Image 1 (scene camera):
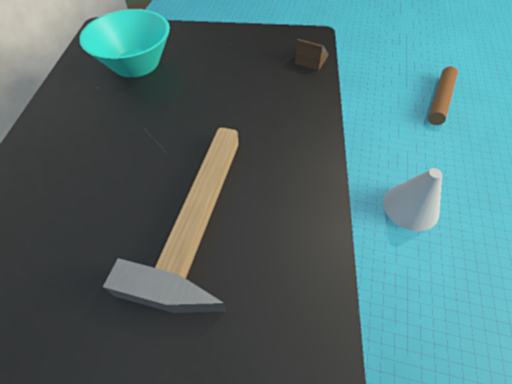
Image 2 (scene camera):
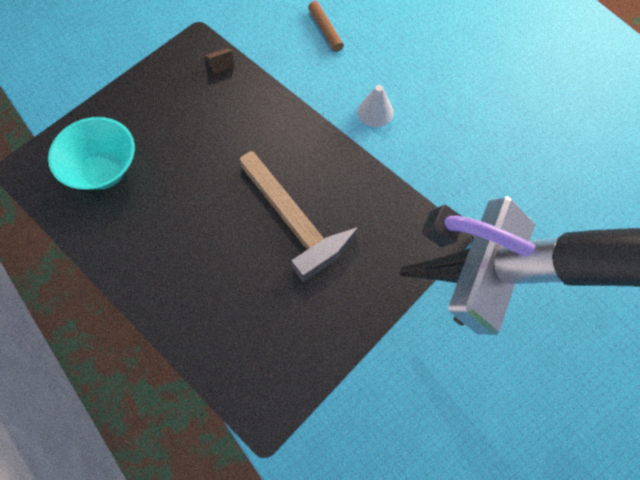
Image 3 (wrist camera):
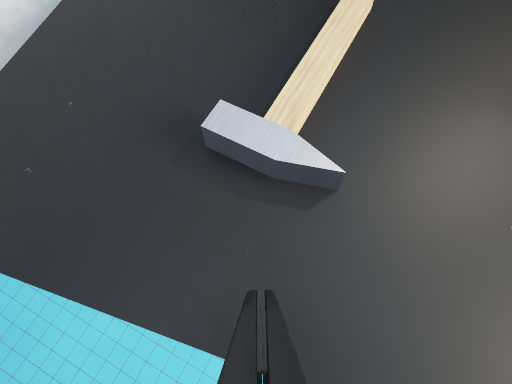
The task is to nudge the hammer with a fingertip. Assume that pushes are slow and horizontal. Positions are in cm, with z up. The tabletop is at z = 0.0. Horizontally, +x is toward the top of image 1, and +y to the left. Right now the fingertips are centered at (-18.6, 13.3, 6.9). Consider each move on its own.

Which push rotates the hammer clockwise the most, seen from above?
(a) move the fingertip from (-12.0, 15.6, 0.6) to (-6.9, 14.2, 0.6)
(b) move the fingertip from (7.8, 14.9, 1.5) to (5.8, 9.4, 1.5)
(b)

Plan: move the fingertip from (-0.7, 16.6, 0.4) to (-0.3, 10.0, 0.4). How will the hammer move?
It slides, and turns clockwise by about 35° (seen from above).

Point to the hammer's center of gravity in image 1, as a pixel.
(164, 277)

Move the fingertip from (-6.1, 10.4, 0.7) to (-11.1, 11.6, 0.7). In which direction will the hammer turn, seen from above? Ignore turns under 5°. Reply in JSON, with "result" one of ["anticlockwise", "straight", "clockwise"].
{"result": "clockwise"}

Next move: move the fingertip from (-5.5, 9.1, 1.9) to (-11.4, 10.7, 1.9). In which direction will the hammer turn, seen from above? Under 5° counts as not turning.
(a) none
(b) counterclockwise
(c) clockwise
c

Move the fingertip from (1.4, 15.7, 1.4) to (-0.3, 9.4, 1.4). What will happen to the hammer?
It slides, and turns clockwise by about 30° (seen from above).

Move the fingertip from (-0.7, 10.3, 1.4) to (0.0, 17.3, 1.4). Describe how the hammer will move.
It slides, and turns counterclockwise by about 40° (seen from above).

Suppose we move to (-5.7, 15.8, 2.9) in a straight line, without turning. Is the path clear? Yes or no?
Yes

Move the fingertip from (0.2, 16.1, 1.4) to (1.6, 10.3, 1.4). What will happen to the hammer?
It slides, and turns clockwise by about 20° (seen from above).
